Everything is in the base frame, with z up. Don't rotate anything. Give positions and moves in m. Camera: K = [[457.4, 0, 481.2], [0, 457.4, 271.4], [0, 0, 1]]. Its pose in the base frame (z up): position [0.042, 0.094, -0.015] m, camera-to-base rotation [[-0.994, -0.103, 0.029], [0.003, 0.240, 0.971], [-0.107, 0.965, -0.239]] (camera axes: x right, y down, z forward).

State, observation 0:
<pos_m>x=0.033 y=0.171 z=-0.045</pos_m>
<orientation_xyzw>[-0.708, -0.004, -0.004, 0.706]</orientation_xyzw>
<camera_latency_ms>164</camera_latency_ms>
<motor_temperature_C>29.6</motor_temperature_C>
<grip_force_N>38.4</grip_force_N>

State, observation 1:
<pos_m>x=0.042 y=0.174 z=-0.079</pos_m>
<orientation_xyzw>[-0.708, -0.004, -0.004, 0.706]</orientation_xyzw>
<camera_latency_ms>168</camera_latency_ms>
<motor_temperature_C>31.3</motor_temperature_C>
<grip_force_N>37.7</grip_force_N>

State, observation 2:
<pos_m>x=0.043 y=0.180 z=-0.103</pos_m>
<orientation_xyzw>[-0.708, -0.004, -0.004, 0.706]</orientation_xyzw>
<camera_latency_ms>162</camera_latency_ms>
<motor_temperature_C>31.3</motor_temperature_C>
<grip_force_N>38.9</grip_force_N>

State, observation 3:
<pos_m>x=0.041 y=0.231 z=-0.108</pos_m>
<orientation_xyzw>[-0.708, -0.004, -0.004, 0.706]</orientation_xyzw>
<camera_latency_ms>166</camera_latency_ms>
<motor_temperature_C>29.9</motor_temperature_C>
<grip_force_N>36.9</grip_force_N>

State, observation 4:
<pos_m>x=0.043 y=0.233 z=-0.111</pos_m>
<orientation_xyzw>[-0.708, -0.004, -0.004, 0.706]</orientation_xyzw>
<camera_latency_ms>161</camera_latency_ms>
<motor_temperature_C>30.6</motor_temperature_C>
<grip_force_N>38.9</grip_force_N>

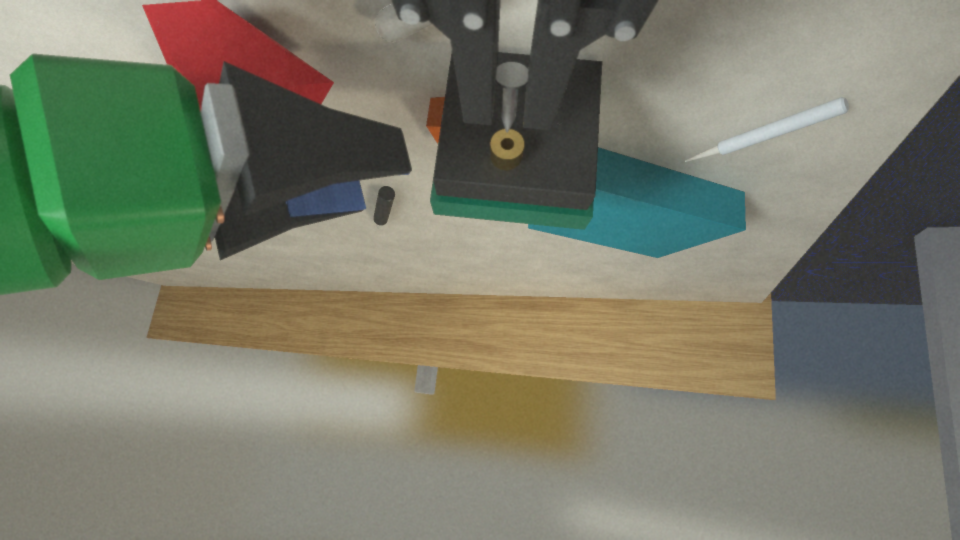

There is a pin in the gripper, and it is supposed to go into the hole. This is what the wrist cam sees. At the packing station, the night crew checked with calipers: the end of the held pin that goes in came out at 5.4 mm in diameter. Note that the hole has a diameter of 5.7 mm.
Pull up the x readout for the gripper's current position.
0.043

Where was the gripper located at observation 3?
x=0.041 y=0.231 z=-0.108

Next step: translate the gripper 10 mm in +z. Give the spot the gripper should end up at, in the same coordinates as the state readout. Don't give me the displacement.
x=0.043 y=0.233 z=-0.101

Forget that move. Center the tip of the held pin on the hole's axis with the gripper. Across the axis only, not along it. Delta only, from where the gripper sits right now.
x=-0.001 y=0.000 z=-0.002
